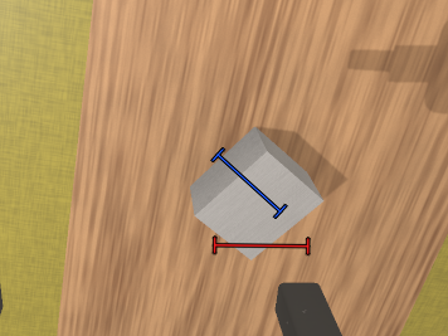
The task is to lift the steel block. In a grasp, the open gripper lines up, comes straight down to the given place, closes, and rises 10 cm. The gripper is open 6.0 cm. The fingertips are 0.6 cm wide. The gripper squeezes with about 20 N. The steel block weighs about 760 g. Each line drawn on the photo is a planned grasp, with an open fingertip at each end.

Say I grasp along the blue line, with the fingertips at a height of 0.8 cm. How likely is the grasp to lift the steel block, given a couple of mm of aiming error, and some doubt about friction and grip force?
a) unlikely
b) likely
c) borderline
b
